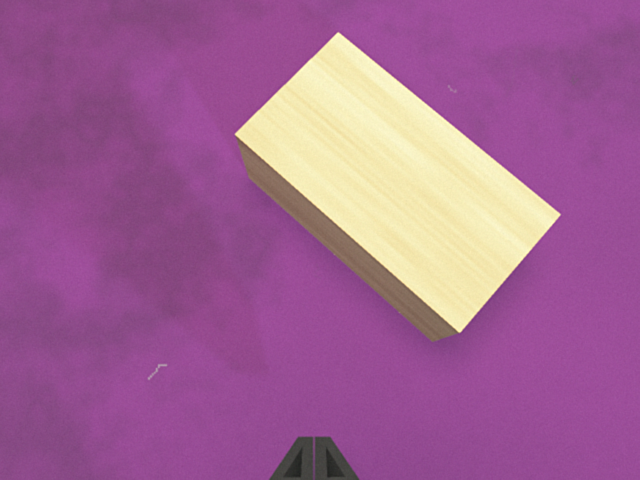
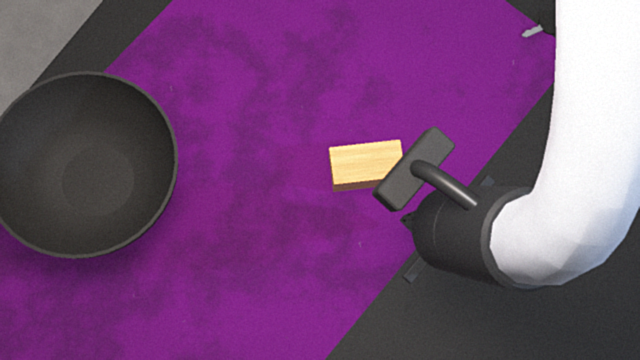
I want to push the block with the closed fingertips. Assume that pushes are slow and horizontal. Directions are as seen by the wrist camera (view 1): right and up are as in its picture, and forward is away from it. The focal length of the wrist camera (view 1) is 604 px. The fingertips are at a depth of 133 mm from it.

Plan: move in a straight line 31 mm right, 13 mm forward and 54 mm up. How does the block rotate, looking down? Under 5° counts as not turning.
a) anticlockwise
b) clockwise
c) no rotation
a

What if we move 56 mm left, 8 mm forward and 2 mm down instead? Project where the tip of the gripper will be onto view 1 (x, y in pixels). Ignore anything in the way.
(76, 457)

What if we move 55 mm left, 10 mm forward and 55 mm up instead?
(82, 211)

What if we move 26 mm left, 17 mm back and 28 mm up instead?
(179, 348)
